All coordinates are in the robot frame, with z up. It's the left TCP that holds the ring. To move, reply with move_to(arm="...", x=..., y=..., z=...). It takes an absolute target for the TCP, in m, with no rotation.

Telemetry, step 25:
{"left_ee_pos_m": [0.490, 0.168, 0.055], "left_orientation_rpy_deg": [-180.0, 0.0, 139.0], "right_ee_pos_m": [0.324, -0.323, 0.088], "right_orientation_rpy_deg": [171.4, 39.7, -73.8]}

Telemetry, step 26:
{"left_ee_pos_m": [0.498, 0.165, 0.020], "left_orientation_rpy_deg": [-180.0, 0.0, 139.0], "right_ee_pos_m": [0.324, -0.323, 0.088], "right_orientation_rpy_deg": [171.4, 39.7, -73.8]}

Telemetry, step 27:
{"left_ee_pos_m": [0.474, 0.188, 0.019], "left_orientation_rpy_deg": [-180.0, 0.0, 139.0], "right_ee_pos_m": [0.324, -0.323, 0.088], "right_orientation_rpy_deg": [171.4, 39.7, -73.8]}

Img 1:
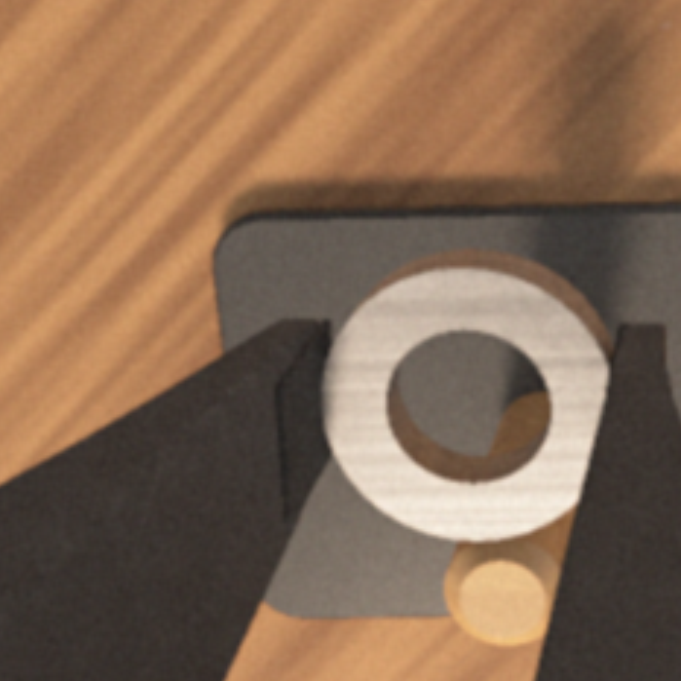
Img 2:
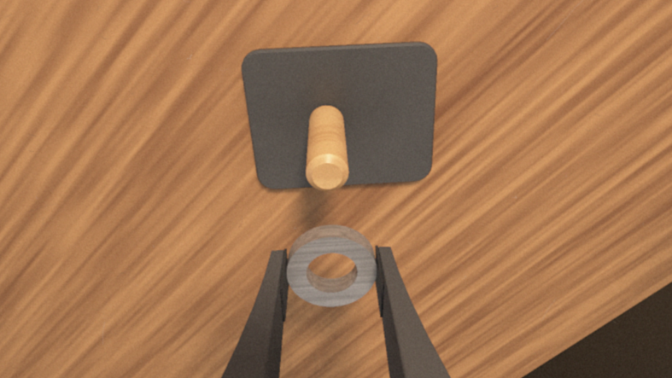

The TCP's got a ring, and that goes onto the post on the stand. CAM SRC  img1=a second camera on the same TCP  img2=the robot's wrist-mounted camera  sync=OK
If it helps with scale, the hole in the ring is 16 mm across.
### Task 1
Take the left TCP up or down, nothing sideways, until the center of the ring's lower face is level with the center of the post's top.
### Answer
move_to(arm="left", x=0.474, y=0.188, z=0.013)
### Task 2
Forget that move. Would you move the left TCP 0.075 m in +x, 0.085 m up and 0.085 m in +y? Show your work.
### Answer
Now at [0.474, 0.188, 0.019]
Move by [0.075, 0.085, 0.085]
x: 0.474 + 0.075 = 0.549
y: 0.188 + 0.085 = 0.273
z: 0.019 + 0.085 = 0.104
Answer: move_to(arm="left", x=0.549, y=0.273, z=0.104)
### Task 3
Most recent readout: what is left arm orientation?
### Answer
[-180.0, 0.0, 139.0]
